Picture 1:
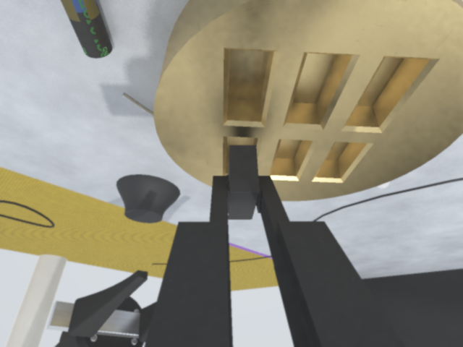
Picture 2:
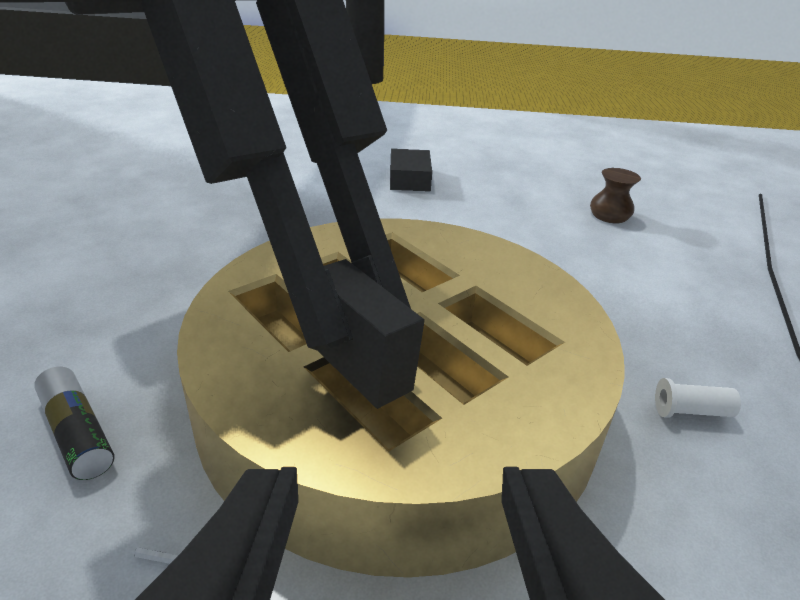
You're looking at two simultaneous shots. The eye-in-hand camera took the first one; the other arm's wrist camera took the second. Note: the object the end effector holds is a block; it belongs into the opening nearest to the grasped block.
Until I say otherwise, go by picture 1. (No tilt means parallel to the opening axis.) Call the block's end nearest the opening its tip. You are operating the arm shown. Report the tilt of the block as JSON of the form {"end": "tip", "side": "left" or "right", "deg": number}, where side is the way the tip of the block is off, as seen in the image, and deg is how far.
{"end": "tip", "side": "left", "deg": 3}
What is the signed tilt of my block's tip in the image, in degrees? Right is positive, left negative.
-3°
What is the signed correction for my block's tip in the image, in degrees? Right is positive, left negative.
3°
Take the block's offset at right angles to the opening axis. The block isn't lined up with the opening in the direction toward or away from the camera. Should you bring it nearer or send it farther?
Farther
